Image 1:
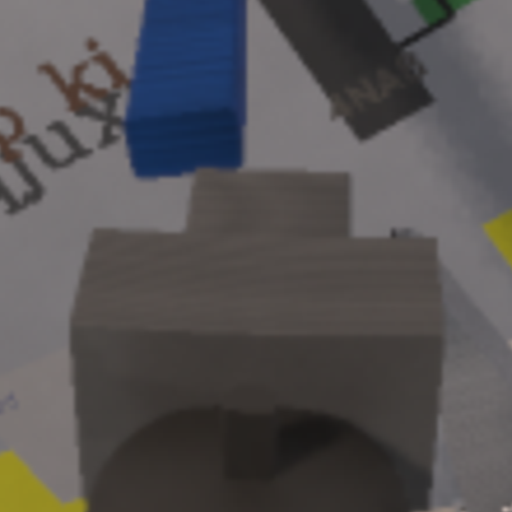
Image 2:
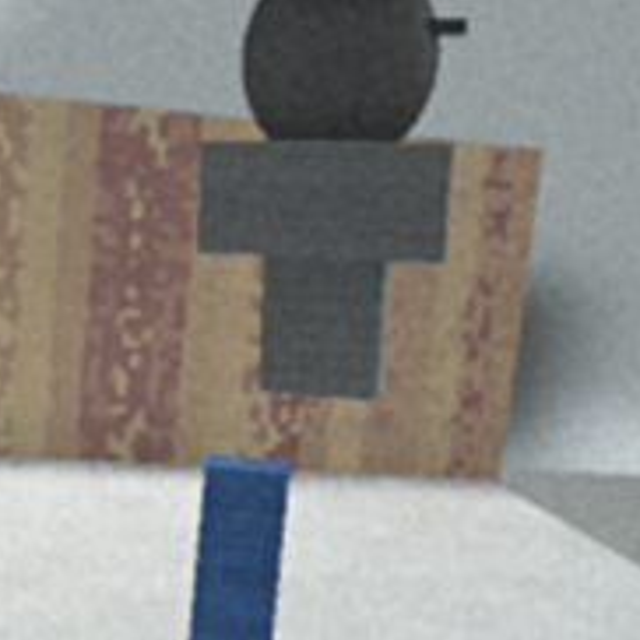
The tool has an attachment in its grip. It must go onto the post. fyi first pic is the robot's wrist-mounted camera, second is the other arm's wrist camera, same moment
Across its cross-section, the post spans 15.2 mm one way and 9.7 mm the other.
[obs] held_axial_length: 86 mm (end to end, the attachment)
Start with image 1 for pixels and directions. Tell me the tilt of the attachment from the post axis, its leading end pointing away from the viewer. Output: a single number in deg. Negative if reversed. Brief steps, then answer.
Leading end at (272, 212)
50 mm back along its center line: (250, 495)
If it were straight, that would be at (276, 468)
The difference has a component of 28.9 px away from the viewer
At about 7.23 px/mm, that's 28.9 / 7.23 = 4.0 mm
Its rear end leans asin(4.0 / 50) = 5° that way, so its leading end points toward the viewer
Answer: -5
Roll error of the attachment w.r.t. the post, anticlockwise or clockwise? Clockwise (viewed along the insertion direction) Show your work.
Across its leading end, its midline runs from (194, 210) to (349, 214)
Matched to the post, that would run from (195, 219) to (349, 205)
So it's rolled about 9° clockwise
Answer: clockwise
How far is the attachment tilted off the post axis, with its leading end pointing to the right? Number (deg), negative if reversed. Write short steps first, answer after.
Leading end at (272, 212)
50 mm back along its center line: (250, 495)
If it were straight, that would be at (276, 468)
The difference has a component of 24.5 px to the left
At about 10.47 px/mm, that's 24.5 / 10.47 = 2.3 mm
Its rear end leans asin(2.3 / 50) = 3° that way, so its leading end points to the right
Answer: 3
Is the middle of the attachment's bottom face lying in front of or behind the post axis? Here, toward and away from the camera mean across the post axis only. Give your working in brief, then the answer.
Image 1: leading end at (272, 212), post at (184, 144)
Image 2: leading end at (321, 387), post at (248, 463)
Let g be the gap along the axis, d the offset away from image 1's camera, and s the offset to the right in image 1
s ≈ 11.5 mm
In image 1 it looks 7.9 mm out along the axis: 0.49 g + 0.87 d - 0.05 s = 7.9
In image 2 it looks 13.8 mm out along the axis: 0.97 g - 0.23 d - 0.05 s = 13.8
Solving: g = 15.1 mm, d = 1.2 mm
Answer: behind
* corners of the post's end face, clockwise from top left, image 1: (121, 119), (235, 106), (246, 168), (134, 180)
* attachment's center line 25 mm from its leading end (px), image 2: (328, 237)
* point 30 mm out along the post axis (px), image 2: (265, 291)
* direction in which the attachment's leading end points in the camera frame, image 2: [-0.01, 0.98, 0.20]
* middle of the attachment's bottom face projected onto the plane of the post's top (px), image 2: (312, 475)
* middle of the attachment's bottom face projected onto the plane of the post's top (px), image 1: (270, 155)
